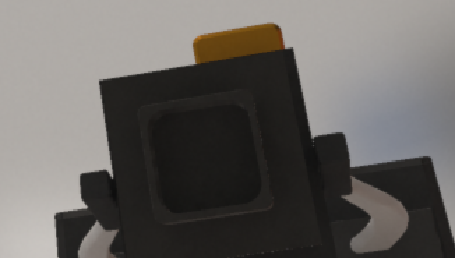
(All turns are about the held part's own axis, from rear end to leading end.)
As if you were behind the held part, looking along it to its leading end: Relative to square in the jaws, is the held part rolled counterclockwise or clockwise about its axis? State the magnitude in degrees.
0°
